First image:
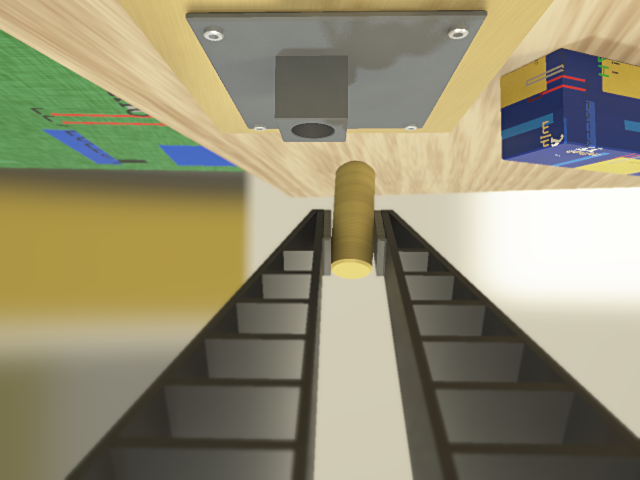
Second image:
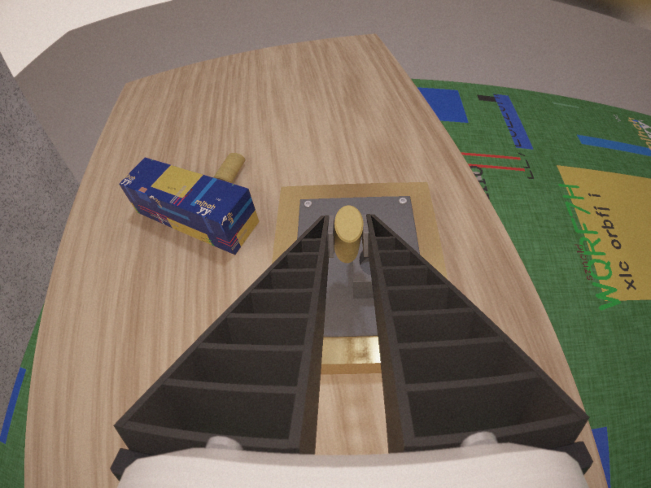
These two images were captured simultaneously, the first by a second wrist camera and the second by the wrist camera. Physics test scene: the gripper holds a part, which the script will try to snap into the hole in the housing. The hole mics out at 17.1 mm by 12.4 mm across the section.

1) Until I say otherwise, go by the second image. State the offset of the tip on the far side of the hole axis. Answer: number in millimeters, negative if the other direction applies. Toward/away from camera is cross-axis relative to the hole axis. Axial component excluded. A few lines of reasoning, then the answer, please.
The second image: tip at (346, 247), hole at (371, 260)
The first image: tip at (355, 173), hole at (313, 131)
Let g be the gap along the axis, d the offset away from the second image's camera, and s the offset to the right in the second image
s ≈ -12.3 mm
In the second image it looks 5.4 mm out along the axis: 0.55 g + 0.83 d + 0.05 s = 5.4
In the first image it looks 11.6 mm out along the axis: 0.96 g + 0.27 d = 11.6
Solving: g = 12.3 mm, d = -0.9 mm
So: -0.9
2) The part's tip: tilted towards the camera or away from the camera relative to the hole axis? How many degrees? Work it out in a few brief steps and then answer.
If it were straight, the part would be seen about 35° from end-on
It's seen about 19° from end-on
Its rear end leans 35 - 19 = 16° towards the camera, so its tip points away from the camera
So: Away, 16°
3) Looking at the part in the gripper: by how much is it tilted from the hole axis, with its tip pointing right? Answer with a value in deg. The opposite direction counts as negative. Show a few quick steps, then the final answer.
Tip at (346, 247)
20 mm back along its center line: (348, 231)
If it were straight, that would be at (345, 220)
The difference has a component of 3.0 px right
At about 2.37 px/mm, that's 3.0 / 2.37 = 1.3 mm
Its rear end leans asin(1.3 / 20) = 4° that way, so its tip points left
So: -4
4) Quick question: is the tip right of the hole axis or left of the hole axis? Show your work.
Tip at (346, 247), hole at (371, 260)
Gap along the axis ≈ 12.2 mm
Pushed straight in, it lands at (347, 261)
Its miss has a component of 24.7 px left
Scale that way ≈ 2.02 px/mm
Offset = 24.7 / 2.02 = 12.2 mm
So: Left
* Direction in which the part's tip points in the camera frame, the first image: [0.06, -0.93, 0.35]
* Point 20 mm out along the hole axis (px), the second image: (373, 235)
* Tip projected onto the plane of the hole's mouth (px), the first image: (355, 131)
